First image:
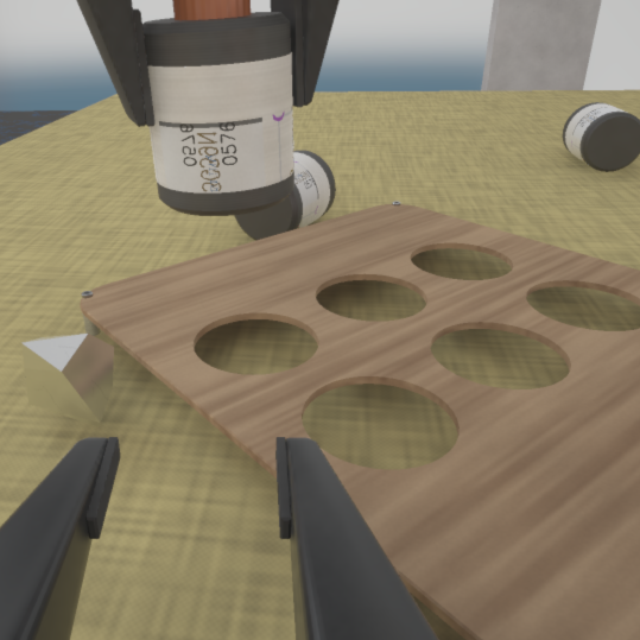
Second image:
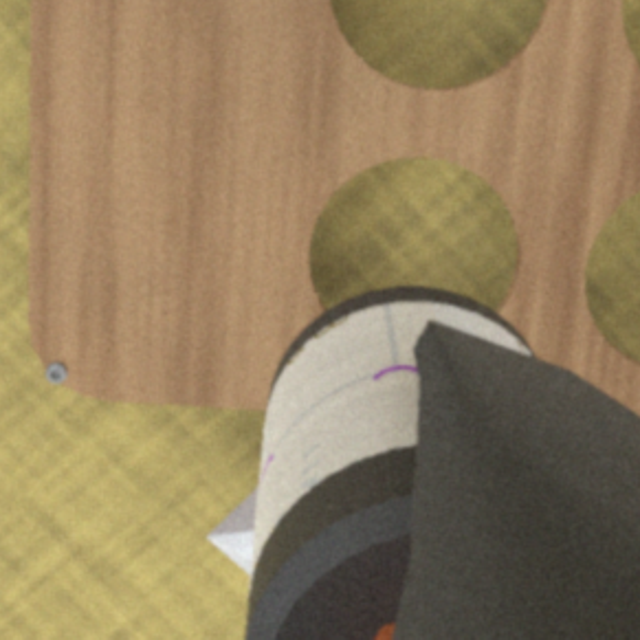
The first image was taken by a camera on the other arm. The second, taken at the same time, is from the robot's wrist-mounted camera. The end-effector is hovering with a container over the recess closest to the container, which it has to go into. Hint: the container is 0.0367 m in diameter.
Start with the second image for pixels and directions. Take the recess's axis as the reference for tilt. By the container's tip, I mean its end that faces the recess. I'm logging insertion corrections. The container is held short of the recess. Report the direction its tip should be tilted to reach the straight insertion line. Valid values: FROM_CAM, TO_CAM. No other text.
FROM_CAM
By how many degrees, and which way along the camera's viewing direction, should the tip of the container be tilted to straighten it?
2° away from the camera
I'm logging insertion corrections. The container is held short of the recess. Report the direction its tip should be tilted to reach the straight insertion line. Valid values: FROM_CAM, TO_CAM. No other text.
FROM_CAM
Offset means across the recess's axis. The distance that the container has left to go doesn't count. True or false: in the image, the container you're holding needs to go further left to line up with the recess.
False
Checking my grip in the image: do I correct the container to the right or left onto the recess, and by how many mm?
Right, 6.9 mm
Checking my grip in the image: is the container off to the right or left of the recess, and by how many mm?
Left, 6.9 mm
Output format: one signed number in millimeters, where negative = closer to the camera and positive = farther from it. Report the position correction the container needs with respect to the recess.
-2.1
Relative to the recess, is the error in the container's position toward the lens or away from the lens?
Away from the lens
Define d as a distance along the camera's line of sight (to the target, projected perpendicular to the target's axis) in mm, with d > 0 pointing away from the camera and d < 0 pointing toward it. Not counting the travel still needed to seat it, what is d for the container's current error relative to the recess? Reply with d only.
2.1
